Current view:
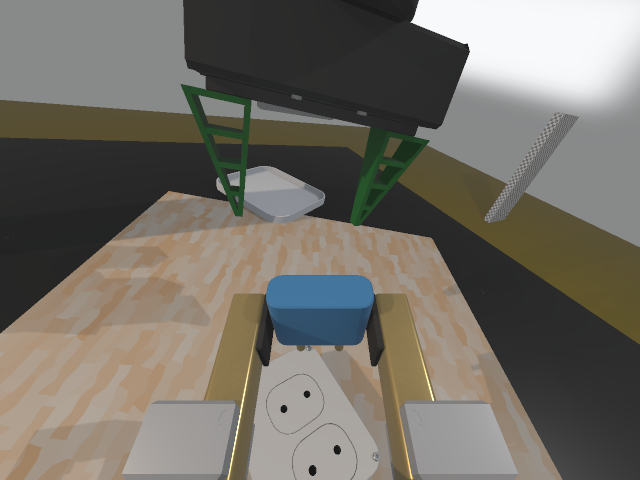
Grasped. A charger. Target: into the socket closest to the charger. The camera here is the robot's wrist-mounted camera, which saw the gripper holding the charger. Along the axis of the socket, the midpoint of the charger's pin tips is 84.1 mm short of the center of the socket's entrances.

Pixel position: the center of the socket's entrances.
(295, 401)
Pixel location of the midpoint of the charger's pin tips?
(320, 347)
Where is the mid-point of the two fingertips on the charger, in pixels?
(320, 304)
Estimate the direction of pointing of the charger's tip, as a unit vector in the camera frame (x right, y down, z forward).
[0.00, 0.71, 0.70]
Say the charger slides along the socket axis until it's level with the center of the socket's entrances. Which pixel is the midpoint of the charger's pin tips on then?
(298, 412)
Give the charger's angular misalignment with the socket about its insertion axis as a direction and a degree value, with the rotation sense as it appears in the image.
clockwise 33 deg
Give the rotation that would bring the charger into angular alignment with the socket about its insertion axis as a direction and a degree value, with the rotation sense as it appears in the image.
anticlockwise 33 deg
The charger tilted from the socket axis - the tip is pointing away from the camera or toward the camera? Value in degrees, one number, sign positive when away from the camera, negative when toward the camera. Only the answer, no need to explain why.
11
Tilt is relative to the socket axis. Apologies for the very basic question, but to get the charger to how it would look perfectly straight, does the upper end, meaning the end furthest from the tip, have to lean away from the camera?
Yes
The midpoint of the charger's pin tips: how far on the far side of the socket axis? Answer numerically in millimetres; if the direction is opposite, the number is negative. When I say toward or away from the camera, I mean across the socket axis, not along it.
-6.0
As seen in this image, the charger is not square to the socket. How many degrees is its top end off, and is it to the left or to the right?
8 degrees, to the left
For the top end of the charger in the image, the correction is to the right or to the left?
right
